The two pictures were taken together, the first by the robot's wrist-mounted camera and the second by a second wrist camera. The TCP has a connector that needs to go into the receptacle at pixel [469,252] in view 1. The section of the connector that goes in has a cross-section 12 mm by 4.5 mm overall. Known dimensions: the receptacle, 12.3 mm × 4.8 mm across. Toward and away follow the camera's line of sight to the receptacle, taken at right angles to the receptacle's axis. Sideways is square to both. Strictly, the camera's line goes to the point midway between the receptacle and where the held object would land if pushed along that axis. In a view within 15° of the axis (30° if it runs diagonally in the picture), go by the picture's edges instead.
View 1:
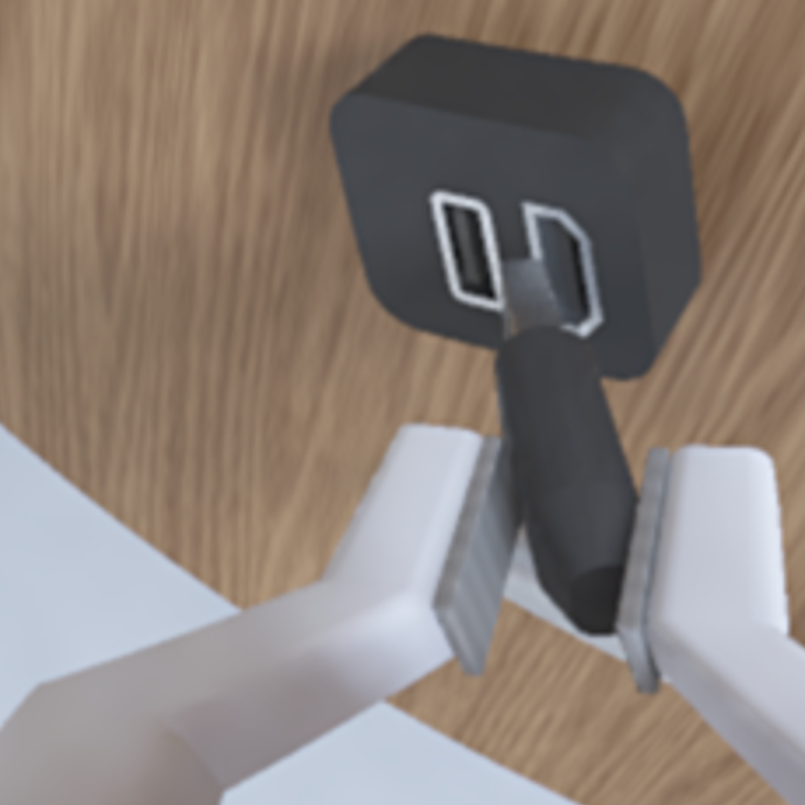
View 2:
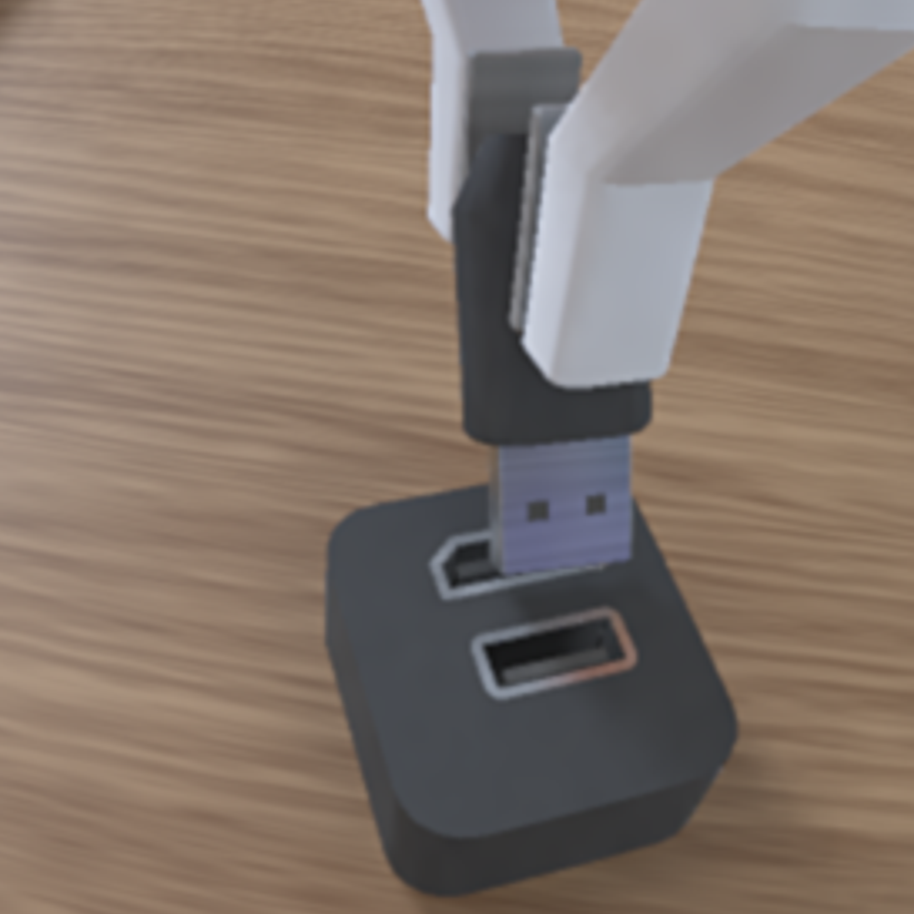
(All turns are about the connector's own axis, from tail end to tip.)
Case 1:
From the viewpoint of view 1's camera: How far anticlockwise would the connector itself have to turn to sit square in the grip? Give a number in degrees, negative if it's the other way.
8
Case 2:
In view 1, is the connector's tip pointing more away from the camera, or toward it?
Away
